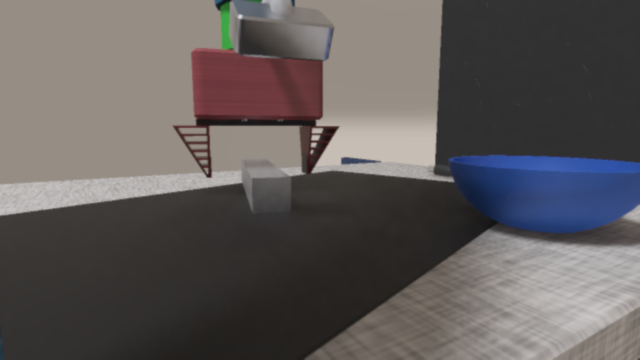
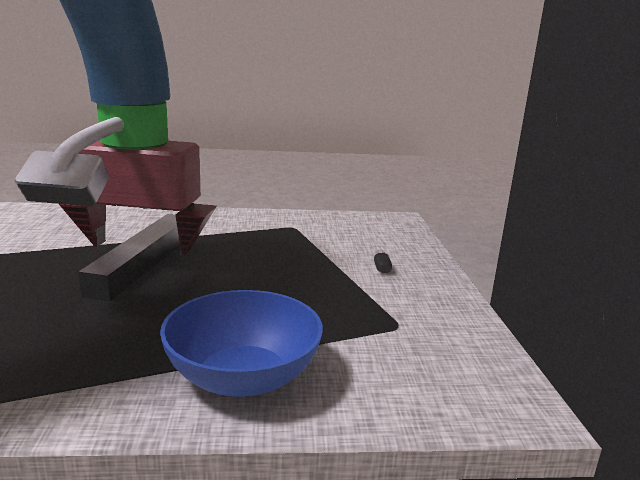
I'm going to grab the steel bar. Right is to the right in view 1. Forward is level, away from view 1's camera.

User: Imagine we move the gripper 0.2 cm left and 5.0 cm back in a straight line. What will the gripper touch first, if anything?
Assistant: Nothing
